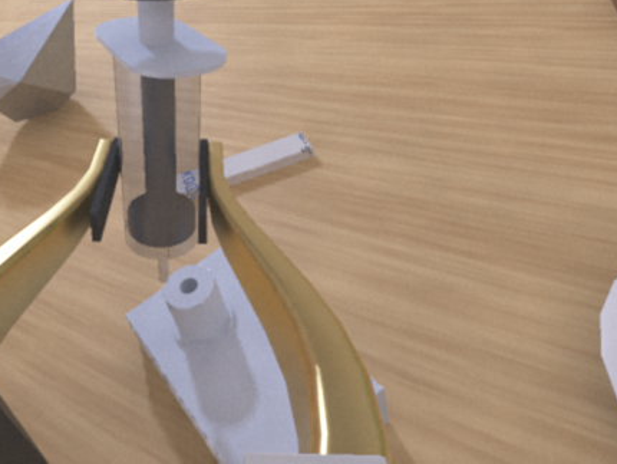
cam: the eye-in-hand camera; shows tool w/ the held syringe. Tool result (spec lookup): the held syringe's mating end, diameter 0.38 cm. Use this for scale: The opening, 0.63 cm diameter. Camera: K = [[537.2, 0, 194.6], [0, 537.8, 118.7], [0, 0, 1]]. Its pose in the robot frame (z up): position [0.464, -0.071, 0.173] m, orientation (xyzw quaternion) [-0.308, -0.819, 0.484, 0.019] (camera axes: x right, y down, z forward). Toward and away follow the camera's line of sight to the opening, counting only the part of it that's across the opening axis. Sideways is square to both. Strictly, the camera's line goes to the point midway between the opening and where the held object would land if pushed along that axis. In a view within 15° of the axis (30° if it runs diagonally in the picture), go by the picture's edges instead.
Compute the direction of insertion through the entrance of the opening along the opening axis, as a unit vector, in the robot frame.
[0.00, 0.00, -1.00]
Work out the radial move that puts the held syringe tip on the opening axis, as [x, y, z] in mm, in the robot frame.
[-6.1, 2.8, 0.0]
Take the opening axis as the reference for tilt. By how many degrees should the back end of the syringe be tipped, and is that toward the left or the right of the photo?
17°, toward the left.
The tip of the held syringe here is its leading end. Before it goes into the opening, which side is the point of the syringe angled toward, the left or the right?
It's angled toward the left.
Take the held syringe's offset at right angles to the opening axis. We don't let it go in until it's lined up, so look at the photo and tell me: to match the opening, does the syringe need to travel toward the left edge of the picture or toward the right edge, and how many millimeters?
Toward the right edge, 7 mm
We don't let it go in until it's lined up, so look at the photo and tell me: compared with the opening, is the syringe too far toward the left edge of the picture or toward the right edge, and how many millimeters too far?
Toward the left edge, 7 mm
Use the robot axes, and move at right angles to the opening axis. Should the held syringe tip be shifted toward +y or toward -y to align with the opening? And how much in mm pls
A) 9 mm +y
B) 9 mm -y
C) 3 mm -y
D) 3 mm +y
D
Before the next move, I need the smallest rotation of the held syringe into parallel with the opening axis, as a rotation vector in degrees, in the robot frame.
[3, 17, 0]
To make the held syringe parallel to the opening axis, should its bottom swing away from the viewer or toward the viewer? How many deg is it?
1° away
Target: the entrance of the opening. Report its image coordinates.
(188, 285)
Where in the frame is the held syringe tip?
(163, 279)
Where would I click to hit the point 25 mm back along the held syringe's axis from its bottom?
(161, 216)
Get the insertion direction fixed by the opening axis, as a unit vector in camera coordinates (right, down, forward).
[0.27, 0.80, 0.53]
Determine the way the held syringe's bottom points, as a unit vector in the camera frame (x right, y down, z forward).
[0.00, 0.89, 0.45]
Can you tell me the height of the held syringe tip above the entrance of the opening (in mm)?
6
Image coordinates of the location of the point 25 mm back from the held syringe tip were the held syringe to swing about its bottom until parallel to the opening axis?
(138, 225)
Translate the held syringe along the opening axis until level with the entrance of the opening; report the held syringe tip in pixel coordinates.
(169, 291)
